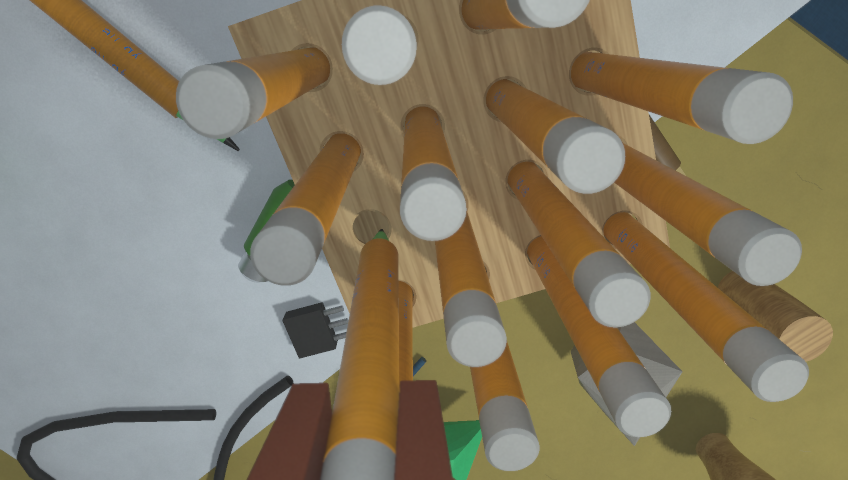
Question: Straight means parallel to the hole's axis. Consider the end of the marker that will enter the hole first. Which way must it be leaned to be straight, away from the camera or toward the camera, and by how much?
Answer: Toward the camera, 2°
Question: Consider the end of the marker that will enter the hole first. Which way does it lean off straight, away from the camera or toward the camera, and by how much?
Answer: Away from the camera, 2°
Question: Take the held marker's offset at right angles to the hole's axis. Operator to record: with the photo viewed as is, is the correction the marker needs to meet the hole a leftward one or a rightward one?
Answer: Leftward
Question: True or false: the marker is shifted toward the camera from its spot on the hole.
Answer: True
